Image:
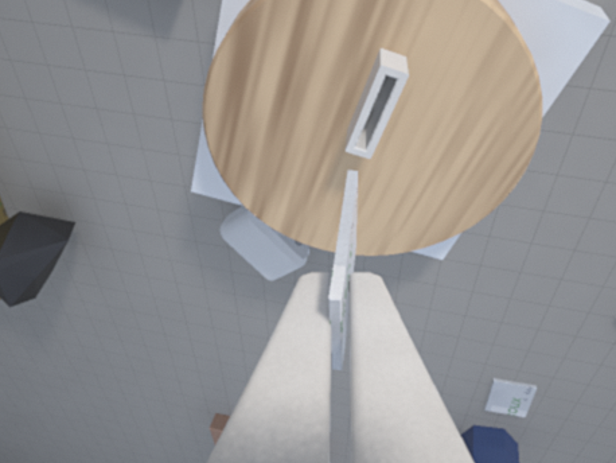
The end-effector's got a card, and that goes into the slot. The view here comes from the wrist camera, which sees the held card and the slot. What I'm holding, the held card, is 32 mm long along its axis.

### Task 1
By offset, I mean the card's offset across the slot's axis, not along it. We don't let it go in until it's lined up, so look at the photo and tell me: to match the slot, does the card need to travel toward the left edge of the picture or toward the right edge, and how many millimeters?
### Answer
Toward the right edge, 5.5 mm

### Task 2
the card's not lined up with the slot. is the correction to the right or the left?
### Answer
to the right

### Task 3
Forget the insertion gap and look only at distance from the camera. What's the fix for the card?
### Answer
Move it away from the camera.

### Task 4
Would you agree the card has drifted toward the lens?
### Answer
Yes

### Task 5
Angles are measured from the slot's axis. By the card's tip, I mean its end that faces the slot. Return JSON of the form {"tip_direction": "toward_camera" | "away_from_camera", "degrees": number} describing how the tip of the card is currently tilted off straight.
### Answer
{"tip_direction": "toward_camera", "degrees": 3.8}

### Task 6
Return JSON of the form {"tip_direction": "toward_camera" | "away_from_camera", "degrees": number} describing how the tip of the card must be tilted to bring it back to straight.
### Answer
{"tip_direction": "away_from_camera", "degrees": 3.8}

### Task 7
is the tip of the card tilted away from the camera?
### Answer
no

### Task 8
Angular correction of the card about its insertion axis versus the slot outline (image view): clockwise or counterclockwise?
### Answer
clockwise

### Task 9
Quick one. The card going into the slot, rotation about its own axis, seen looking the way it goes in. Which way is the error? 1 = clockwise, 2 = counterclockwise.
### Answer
2

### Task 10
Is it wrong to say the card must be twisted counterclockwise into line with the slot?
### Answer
Yes

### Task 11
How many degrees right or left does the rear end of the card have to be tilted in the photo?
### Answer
3.7° right.

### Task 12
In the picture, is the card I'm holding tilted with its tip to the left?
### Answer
No

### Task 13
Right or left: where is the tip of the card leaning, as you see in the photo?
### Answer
right
